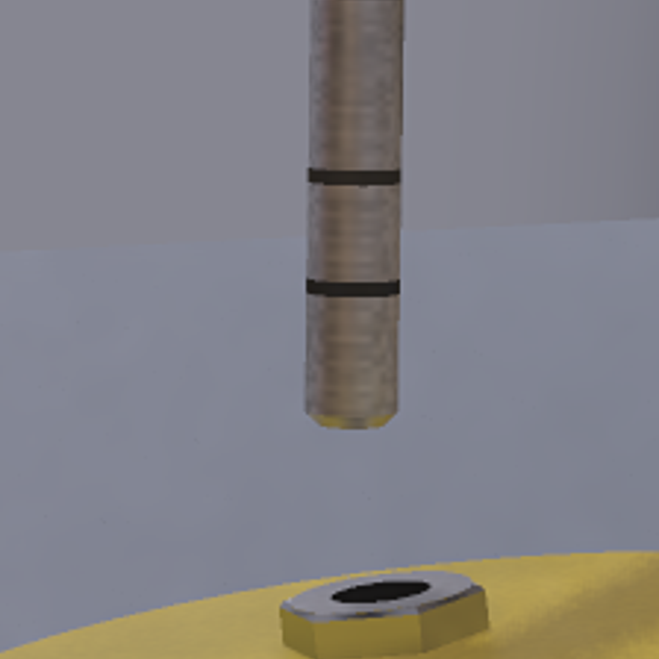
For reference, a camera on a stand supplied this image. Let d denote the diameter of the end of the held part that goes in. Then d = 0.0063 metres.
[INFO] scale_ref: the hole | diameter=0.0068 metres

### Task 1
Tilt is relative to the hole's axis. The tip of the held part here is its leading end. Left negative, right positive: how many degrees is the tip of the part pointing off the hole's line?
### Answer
-8°

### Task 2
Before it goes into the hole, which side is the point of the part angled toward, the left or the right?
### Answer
It's angled toward the left.

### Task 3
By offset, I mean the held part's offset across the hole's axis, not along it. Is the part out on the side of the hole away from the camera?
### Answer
Yes

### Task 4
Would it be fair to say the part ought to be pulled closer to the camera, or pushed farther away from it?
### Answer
pulled

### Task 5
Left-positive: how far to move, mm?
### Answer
-0.7 mm

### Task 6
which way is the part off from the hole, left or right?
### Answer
left

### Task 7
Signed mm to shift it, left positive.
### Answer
-0.7 mm
